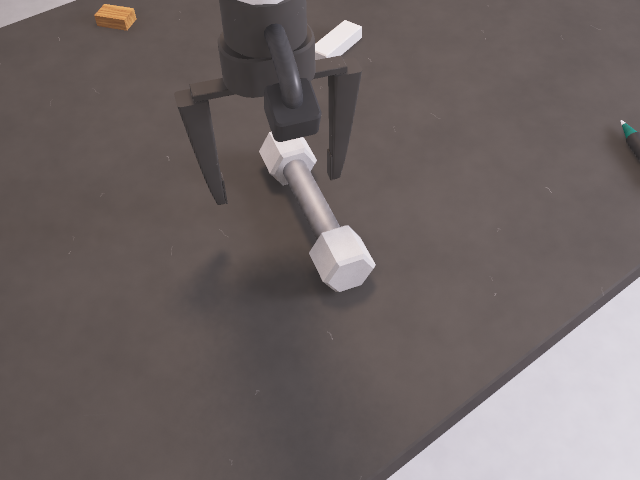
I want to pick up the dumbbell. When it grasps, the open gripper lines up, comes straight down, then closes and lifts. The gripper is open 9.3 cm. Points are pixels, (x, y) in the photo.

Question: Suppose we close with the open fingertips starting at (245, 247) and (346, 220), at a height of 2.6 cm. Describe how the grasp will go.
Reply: It slips out of the fingers as they lift.
